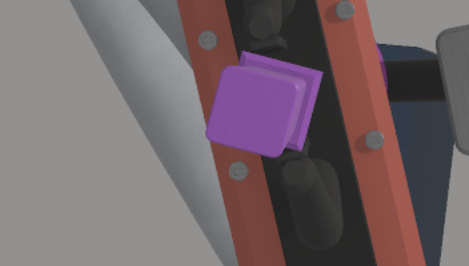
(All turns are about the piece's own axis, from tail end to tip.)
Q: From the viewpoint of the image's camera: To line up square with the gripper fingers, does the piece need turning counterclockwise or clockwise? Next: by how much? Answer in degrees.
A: Counterclockwise, 28°
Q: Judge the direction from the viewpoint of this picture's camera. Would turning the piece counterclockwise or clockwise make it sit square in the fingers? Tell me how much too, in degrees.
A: Counterclockwise, 28°
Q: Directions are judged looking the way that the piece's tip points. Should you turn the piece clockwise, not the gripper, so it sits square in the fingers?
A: Yes
